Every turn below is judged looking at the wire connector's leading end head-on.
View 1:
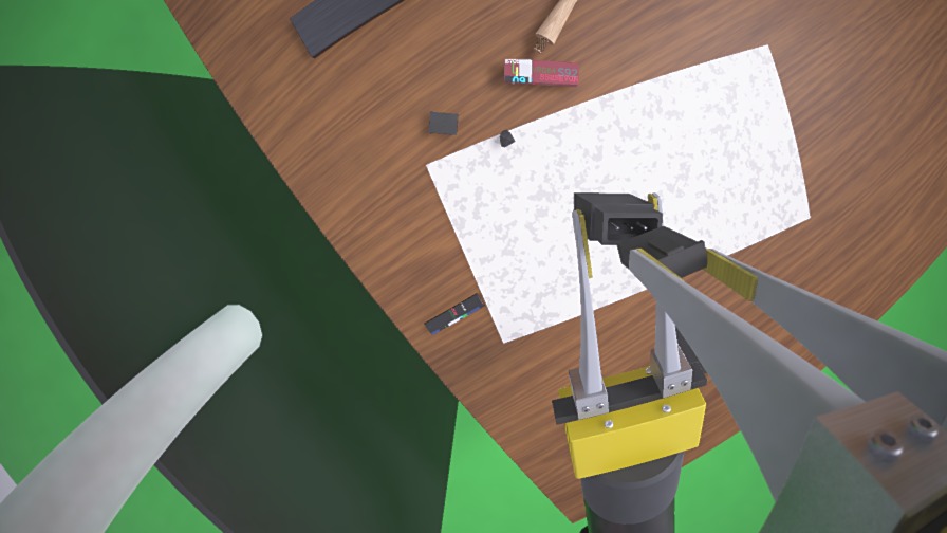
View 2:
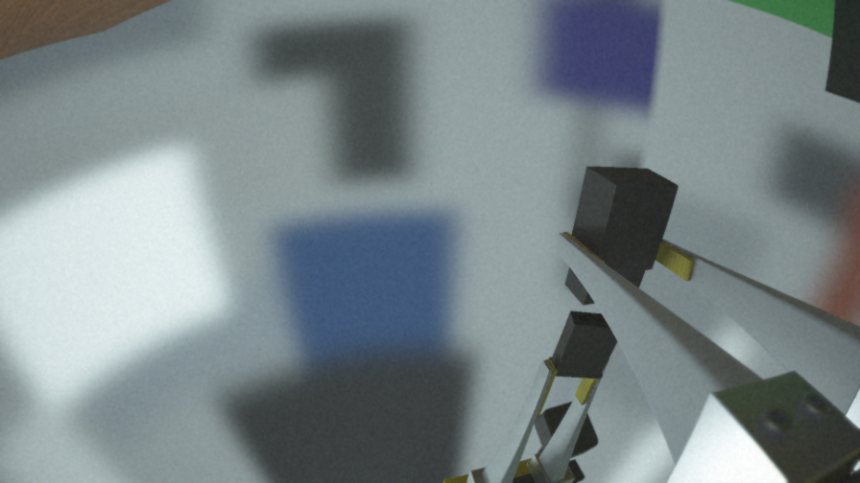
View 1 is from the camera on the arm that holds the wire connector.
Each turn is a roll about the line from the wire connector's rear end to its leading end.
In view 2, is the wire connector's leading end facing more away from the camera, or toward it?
Toward
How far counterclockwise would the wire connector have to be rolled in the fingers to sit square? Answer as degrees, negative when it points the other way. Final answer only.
19
